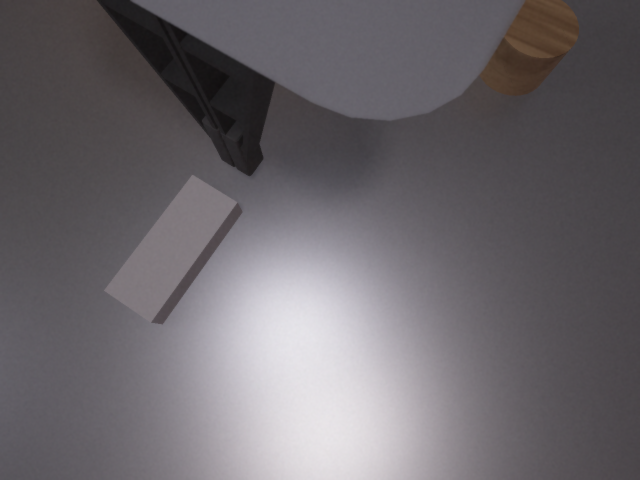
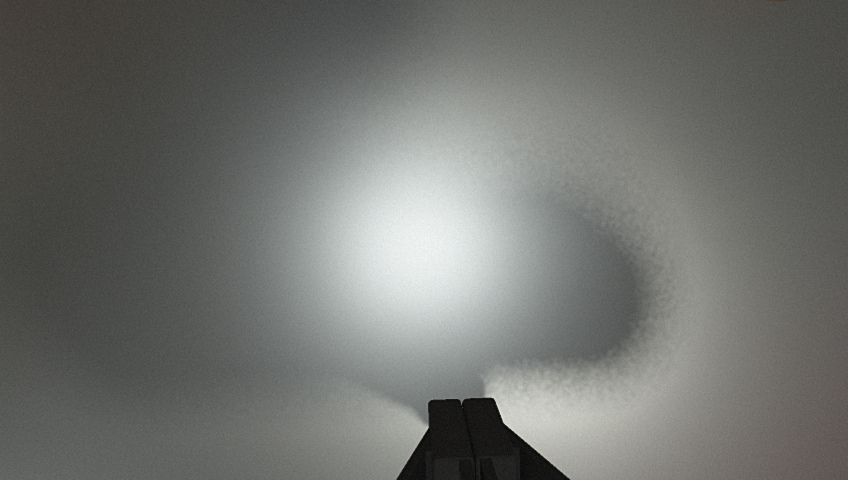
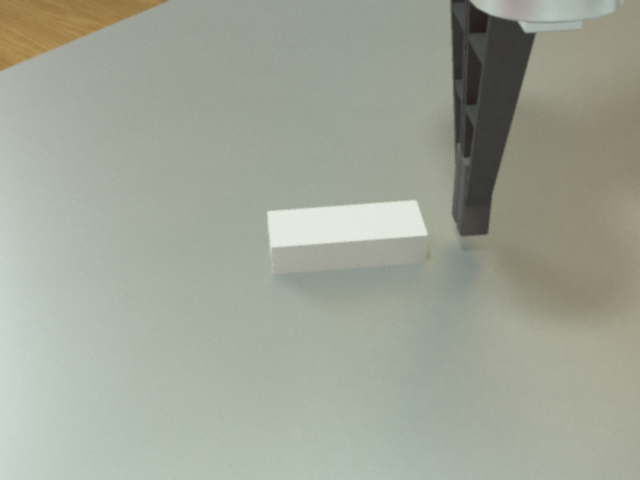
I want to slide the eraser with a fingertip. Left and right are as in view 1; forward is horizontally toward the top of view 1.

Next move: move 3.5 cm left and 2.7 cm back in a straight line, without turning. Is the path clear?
No.
